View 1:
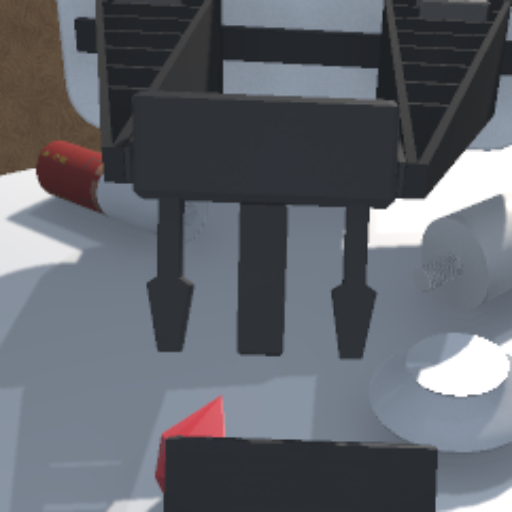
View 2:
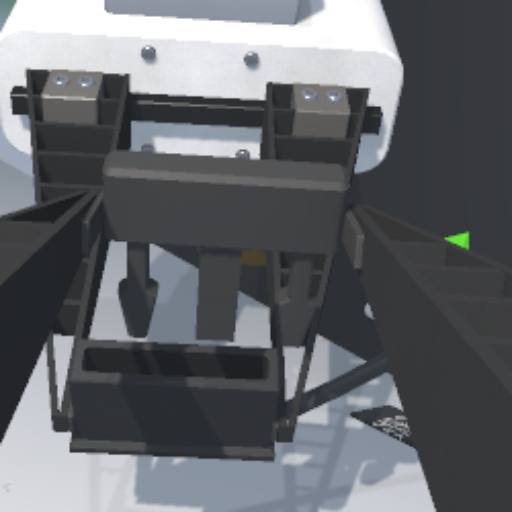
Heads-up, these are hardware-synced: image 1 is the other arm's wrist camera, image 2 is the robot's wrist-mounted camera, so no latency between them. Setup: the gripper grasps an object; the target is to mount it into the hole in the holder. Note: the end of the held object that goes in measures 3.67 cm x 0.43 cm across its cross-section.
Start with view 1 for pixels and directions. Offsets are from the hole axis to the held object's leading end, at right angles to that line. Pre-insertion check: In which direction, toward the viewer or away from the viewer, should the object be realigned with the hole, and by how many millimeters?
Toward the viewer, 1.7 mm

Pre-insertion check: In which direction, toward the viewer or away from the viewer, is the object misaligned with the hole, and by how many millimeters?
Away from the viewer, 1.7 mm

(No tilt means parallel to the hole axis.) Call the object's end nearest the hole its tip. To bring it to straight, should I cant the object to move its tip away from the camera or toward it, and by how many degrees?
Tip toward the camera, 10°

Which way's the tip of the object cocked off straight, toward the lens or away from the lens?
Away

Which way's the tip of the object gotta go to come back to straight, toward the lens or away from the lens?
Toward

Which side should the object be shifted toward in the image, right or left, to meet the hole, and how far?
Right, 7.3 mm

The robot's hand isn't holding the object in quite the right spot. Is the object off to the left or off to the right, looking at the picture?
It's off to the left.

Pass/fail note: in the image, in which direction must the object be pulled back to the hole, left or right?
Right
